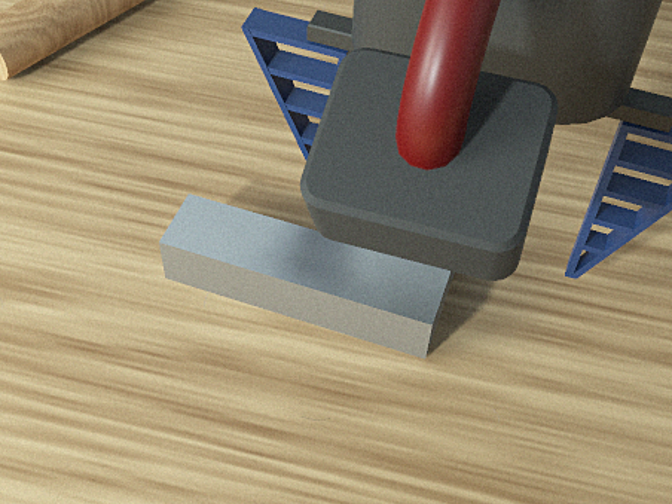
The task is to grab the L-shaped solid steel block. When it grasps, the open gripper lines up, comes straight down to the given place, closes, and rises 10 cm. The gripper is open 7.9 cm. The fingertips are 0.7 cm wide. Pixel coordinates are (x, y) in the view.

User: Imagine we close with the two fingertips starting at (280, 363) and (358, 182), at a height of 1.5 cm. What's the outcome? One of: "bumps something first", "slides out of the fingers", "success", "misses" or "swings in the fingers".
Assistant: success
